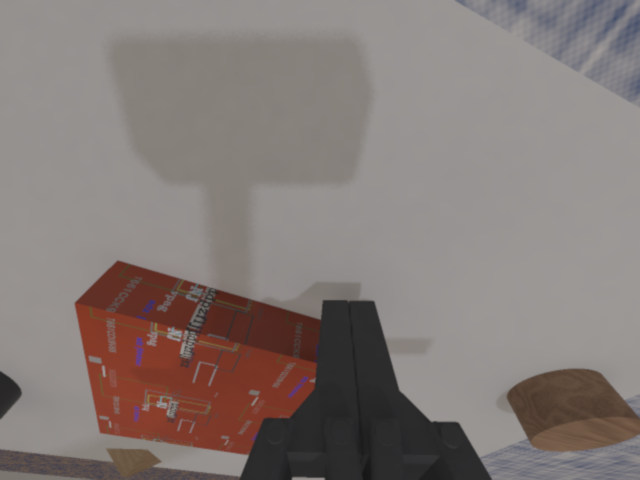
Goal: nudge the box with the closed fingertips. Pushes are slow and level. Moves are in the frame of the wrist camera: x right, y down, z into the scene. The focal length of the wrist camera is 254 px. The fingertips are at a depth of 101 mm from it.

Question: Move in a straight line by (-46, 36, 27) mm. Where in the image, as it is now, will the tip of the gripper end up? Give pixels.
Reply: (250, 374)

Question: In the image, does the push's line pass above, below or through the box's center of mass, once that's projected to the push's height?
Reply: Through it

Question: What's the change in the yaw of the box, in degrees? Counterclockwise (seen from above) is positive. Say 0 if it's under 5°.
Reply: 0
